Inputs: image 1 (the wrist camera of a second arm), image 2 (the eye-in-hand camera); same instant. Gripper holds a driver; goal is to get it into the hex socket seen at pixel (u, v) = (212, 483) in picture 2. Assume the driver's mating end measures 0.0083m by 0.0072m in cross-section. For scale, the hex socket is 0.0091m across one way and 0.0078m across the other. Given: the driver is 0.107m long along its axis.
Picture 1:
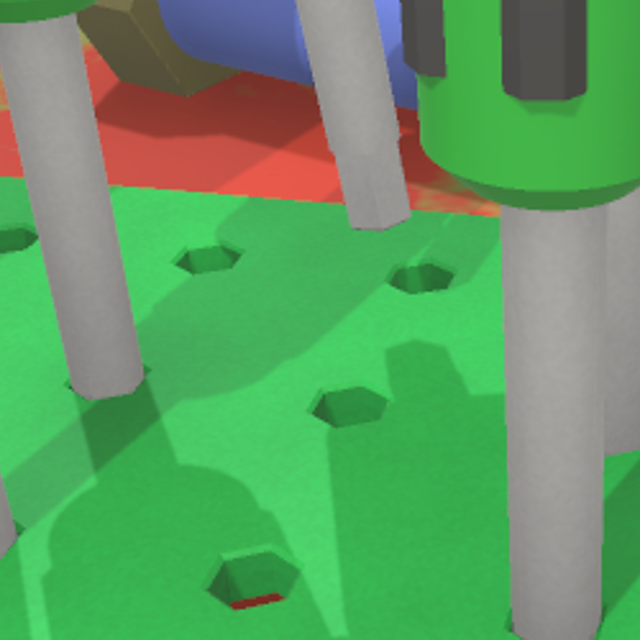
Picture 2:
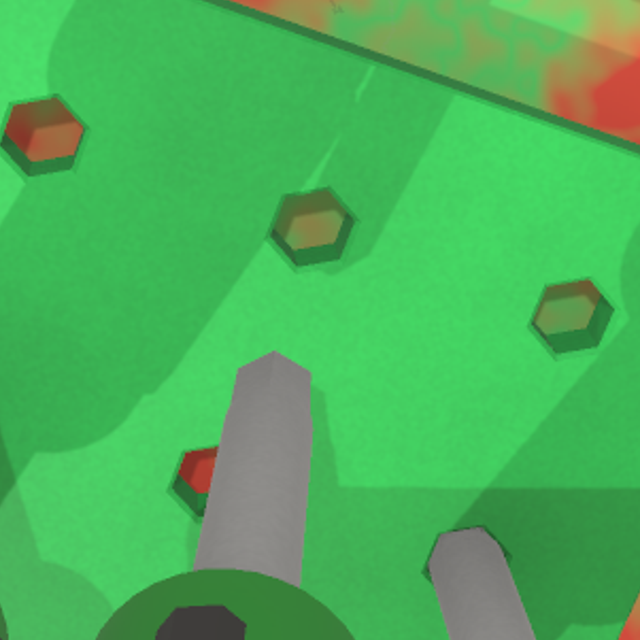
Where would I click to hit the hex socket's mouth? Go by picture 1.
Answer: [350, 403]
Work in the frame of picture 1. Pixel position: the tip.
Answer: [381, 218]
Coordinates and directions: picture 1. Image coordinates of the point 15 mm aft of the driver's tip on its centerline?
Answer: [355, 99]
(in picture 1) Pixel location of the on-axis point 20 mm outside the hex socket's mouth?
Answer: [334, 247]
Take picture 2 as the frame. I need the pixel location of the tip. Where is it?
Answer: [274, 388]
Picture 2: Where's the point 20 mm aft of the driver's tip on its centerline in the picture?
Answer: [261, 472]
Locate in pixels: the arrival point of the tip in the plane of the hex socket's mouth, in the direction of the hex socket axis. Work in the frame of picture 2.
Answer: [265, 333]
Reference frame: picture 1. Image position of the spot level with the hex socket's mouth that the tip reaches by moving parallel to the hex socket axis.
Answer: [389, 322]
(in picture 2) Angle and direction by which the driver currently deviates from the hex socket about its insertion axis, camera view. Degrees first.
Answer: 19° counterclockwise
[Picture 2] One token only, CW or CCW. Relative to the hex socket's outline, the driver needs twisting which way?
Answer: CW
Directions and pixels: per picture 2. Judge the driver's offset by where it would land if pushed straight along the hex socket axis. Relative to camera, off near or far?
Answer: Near
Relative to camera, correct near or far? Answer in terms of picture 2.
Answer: Far
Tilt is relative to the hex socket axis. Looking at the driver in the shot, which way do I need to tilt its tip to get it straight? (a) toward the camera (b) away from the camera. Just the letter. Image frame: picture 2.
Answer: a
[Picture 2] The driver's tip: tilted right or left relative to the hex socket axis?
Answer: Right
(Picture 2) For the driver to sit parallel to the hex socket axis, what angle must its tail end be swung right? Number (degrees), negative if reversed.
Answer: +7
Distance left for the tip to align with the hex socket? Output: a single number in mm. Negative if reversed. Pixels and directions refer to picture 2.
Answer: +7.4
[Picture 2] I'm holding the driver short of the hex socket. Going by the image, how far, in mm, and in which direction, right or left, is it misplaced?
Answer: 7.4 mm, right
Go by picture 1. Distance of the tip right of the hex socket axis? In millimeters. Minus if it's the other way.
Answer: +5.5
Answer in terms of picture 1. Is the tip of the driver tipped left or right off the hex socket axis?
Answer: Right
